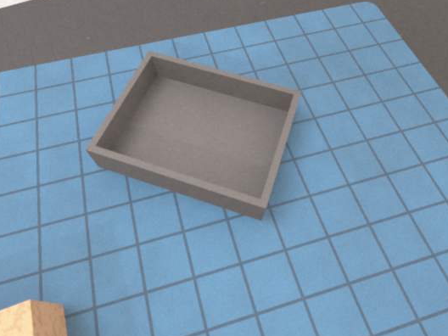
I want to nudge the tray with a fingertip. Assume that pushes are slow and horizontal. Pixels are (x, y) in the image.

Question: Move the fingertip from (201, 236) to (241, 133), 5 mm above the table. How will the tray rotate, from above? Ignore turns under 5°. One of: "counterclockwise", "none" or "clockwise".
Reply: counterclockwise
